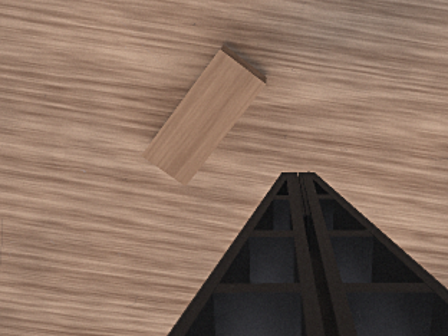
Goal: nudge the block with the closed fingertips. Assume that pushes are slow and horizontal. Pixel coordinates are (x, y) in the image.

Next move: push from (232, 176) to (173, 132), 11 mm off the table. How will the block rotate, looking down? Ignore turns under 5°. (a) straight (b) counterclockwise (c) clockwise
c
